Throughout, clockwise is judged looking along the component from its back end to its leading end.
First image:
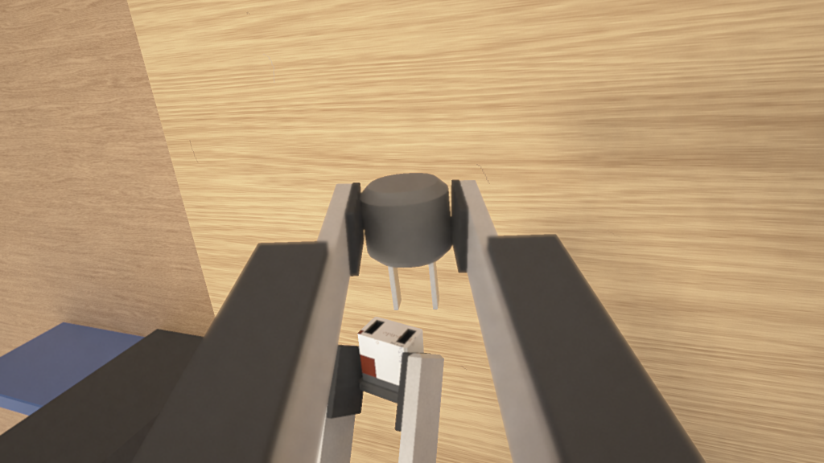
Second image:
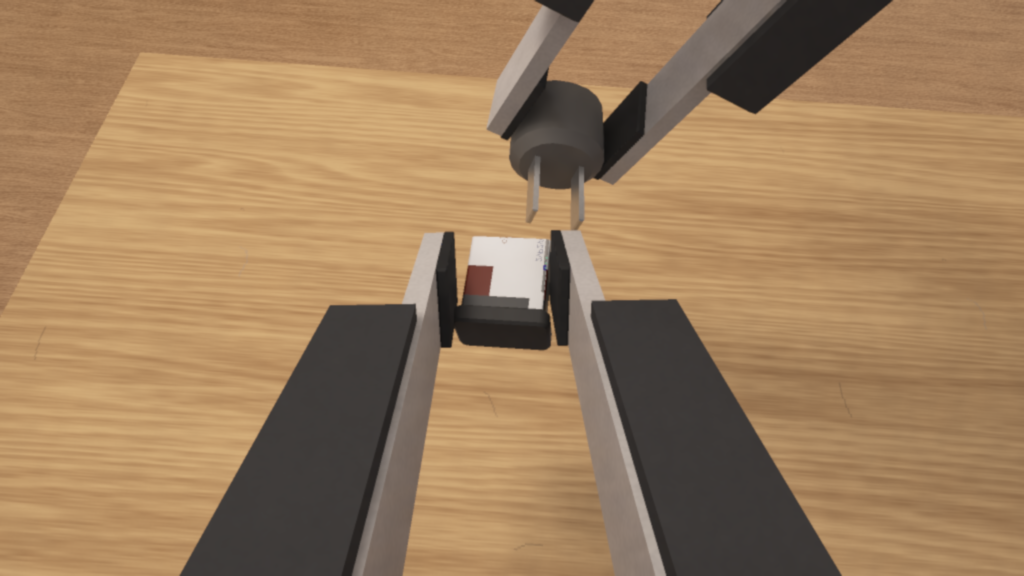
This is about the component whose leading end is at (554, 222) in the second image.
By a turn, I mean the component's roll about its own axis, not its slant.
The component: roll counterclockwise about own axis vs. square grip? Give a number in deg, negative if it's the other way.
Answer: -9.1
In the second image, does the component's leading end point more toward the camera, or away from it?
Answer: toward
